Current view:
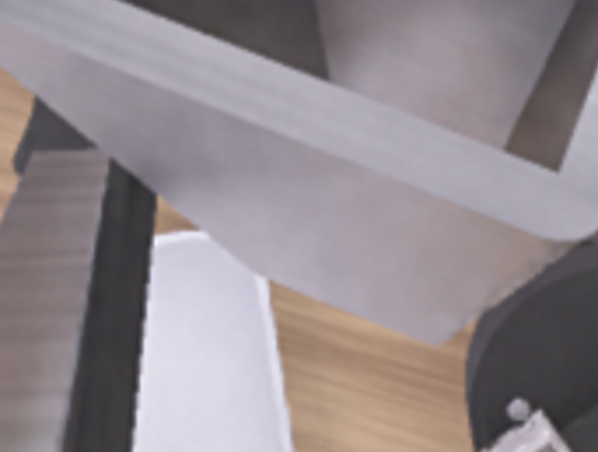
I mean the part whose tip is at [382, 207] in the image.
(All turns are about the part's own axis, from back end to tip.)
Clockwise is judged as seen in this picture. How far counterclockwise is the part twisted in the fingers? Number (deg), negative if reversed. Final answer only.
-24.2

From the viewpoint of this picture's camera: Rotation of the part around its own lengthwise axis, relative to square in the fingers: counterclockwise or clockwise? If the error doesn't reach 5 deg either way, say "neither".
clockwise

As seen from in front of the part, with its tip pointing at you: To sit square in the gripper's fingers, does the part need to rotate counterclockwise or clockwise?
clockwise
